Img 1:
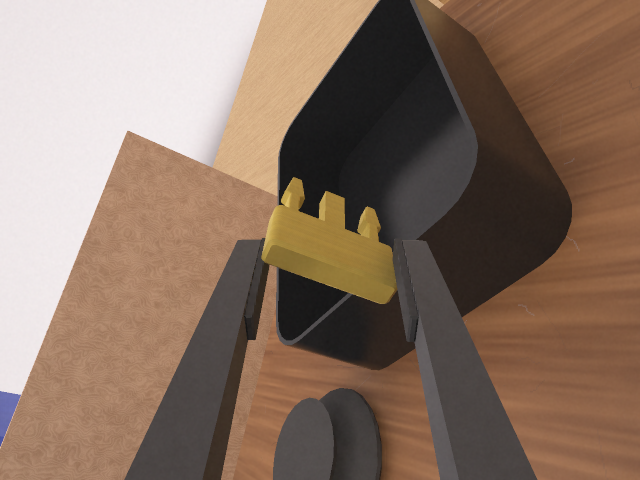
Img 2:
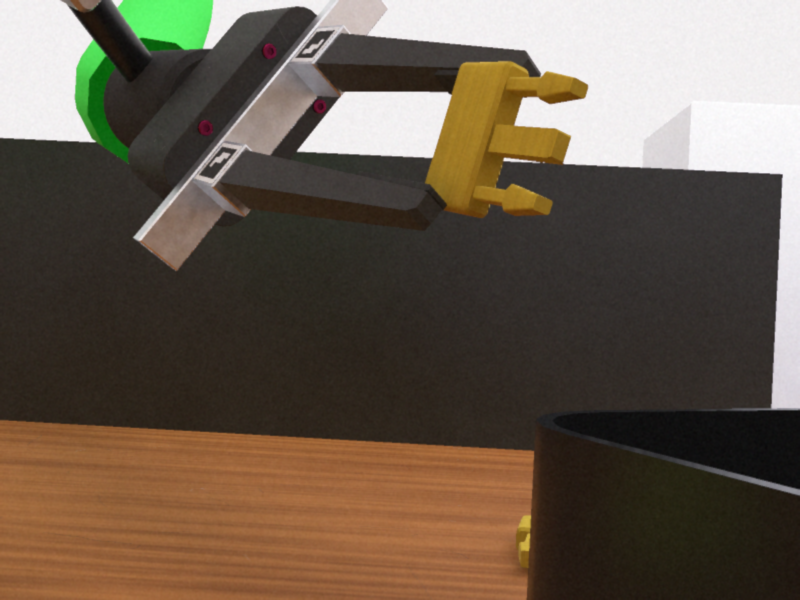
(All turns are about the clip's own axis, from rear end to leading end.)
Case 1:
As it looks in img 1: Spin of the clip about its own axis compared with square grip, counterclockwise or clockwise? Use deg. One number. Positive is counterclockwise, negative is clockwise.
-24.1

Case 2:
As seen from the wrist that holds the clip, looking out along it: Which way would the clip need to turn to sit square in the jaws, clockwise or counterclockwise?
Counterclockwise
